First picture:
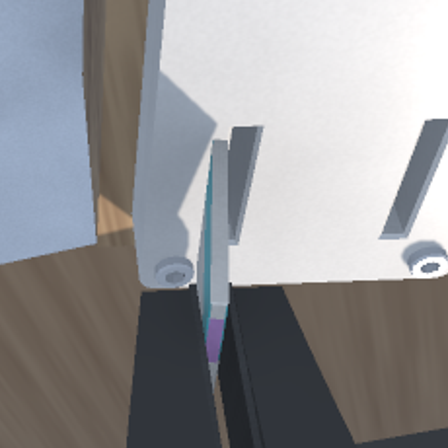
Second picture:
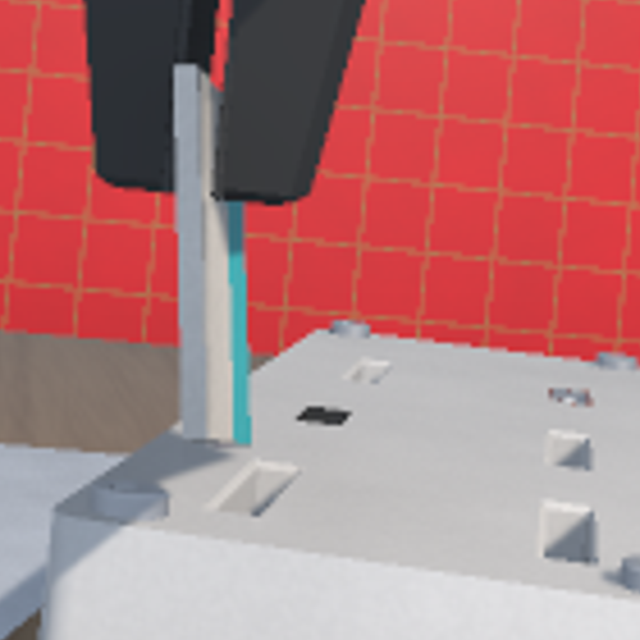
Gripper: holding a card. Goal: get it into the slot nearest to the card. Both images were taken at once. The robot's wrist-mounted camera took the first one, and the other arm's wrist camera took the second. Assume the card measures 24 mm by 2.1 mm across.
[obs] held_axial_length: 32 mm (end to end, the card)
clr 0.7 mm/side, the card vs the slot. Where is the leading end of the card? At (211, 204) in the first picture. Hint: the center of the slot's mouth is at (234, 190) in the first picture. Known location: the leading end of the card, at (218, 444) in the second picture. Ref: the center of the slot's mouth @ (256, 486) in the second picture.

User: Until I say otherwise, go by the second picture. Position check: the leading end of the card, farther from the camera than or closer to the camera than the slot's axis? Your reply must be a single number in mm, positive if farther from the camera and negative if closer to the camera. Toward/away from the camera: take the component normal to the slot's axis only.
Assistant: 1

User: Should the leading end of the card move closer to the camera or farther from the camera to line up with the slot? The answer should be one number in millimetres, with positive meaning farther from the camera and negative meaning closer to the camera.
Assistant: -1

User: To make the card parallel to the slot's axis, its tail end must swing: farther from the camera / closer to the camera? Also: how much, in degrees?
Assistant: 10° closer

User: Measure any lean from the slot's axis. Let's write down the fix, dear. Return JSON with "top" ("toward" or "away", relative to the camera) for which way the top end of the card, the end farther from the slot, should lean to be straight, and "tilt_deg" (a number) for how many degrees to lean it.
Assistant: {"top": "toward", "tilt_deg": 10}

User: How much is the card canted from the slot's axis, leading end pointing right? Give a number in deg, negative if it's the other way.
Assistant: 8

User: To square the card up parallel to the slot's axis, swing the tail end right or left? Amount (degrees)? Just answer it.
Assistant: 8° right

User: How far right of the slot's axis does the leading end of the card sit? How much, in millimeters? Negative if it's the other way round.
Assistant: -4
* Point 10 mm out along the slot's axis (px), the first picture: (244, 242)
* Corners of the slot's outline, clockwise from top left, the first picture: (233, 130), (258, 129), (234, 242), (212, 243)
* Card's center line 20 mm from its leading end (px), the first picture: (210, 302)
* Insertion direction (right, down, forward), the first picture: [-0.03, -0.79, 0.61]
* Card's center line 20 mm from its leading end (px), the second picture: (212, 219)
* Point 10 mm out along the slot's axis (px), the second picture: (268, 372)
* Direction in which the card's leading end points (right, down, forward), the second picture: [0.02, 0.98, -0.22]
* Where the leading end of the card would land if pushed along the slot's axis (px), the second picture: (215, 479)
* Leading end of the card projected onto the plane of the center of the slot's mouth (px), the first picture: (208, 189)
